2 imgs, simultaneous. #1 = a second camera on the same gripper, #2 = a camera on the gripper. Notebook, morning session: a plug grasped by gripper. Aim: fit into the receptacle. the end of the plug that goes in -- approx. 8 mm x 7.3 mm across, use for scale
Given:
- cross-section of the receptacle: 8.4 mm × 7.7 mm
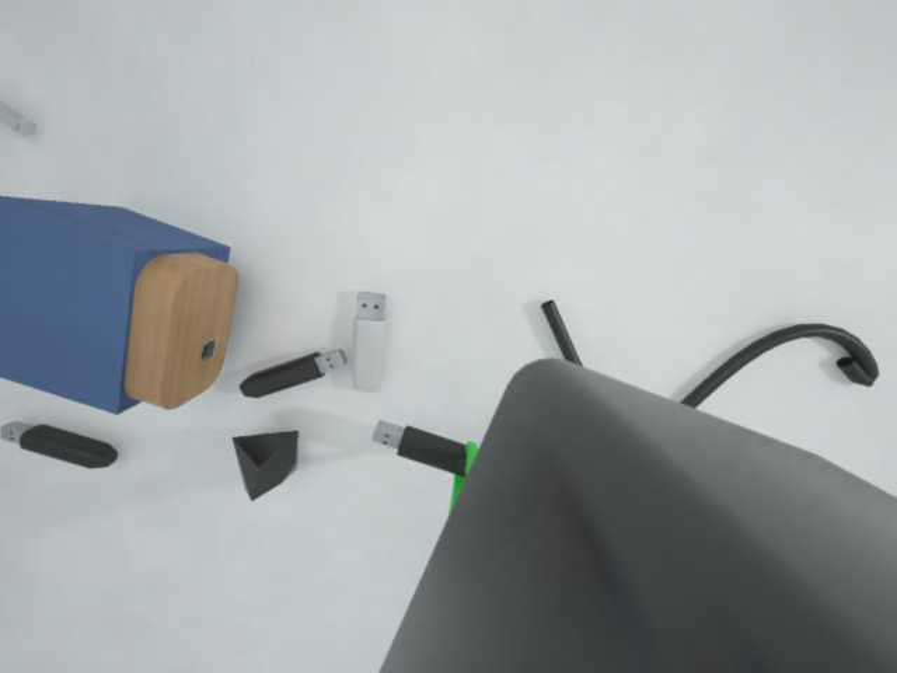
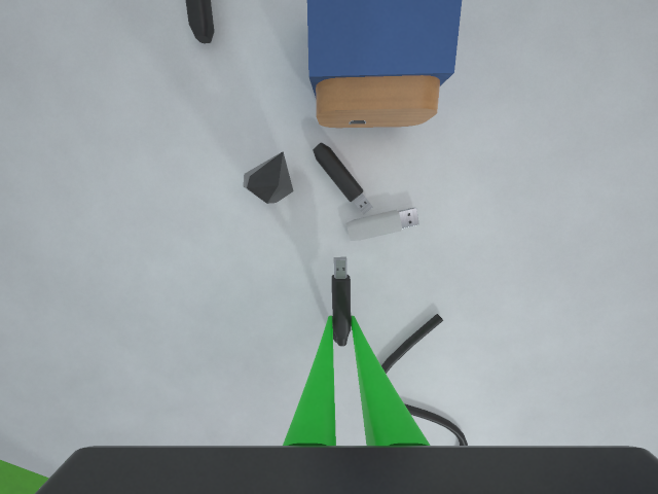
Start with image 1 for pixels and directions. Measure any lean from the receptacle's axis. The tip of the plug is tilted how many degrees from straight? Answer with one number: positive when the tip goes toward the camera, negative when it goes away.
-2°
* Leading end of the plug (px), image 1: (375, 431)
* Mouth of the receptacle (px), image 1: (208, 350)
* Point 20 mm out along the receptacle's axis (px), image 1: (254, 366)
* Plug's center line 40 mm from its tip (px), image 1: (461, 459)
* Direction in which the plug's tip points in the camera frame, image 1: [-0.94, -0.32, -0.04]
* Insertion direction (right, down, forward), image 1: [-0.94, -0.34, -0.08]
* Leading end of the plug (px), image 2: (340, 258)
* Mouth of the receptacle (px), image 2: (357, 122)
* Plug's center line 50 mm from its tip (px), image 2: (341, 331)
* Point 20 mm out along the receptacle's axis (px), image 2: (356, 160)
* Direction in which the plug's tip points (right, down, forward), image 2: [-0.03, -0.98, -0.21]
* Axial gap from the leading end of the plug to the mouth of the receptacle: 77.2 mm
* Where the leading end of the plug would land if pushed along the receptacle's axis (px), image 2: (341, 121)
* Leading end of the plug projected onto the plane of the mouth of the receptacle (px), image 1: (199, 371)
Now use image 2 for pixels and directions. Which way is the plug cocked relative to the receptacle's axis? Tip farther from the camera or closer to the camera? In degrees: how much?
Farther, 2°
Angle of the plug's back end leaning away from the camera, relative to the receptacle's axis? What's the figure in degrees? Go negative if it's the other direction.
-2
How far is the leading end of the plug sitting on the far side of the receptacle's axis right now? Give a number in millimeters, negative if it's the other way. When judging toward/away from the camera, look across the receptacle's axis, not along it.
-3.6
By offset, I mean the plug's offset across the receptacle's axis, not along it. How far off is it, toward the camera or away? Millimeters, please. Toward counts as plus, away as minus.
+3.6 mm
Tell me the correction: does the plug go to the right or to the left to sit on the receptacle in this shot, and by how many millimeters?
To the right, 9.0 millimeters
